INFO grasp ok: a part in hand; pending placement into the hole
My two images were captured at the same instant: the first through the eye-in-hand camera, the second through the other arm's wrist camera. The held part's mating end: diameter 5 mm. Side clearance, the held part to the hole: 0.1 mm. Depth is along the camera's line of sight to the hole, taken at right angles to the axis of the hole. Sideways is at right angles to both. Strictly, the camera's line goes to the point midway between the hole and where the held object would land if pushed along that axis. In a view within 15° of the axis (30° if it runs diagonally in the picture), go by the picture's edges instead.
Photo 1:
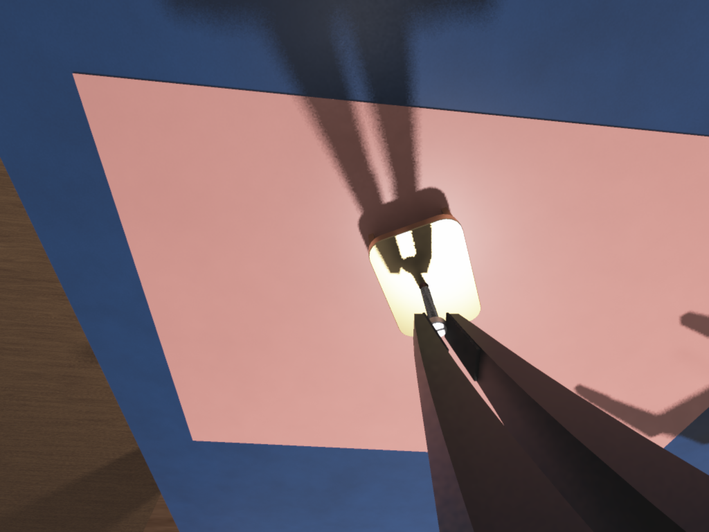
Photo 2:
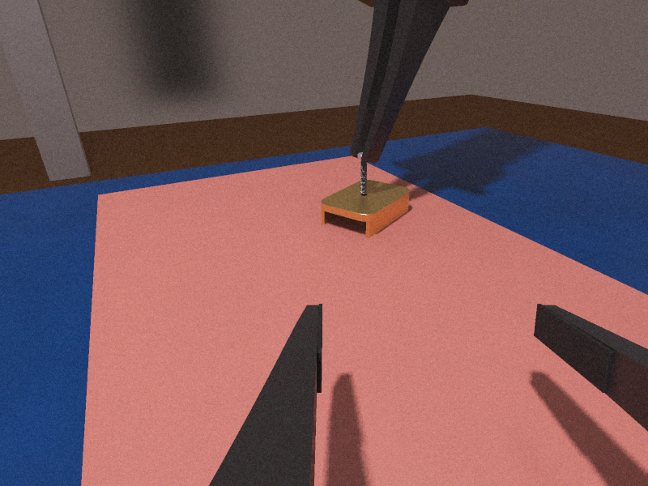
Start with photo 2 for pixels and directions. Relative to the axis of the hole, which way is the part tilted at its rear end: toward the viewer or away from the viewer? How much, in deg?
1° away

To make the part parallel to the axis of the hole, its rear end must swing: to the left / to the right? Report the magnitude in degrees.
1° right
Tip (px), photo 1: [425, 290]
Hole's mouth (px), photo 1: [423, 286]
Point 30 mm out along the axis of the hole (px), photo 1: [436, 325]
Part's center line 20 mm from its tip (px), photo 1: [432, 314]
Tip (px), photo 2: [363, 192]
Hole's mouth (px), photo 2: [364, 194]
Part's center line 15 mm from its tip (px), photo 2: [363, 173]
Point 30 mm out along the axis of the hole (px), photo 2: [365, 156]
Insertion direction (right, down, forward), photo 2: [0.02, 0.89, 0.46]
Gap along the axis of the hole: 1.9 mm
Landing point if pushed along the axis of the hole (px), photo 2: [363, 195]
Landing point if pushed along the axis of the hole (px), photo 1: [424, 287]
